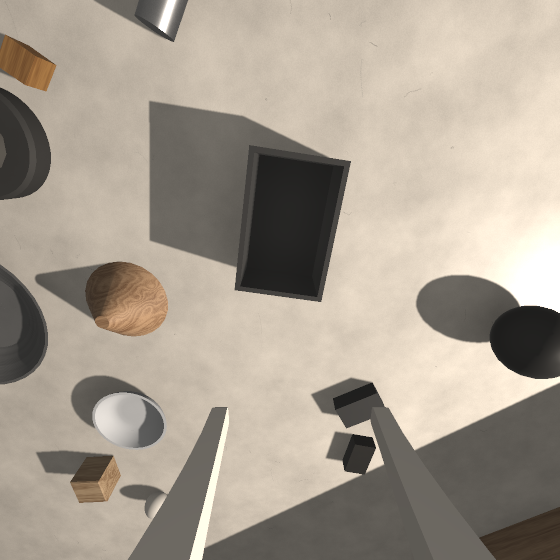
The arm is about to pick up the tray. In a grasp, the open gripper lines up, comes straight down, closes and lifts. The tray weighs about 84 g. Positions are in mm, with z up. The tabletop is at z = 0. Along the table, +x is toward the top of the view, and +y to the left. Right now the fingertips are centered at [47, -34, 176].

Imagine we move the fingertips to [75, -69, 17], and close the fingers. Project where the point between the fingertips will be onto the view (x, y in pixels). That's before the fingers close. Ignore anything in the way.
[331, 255]

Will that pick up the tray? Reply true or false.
true
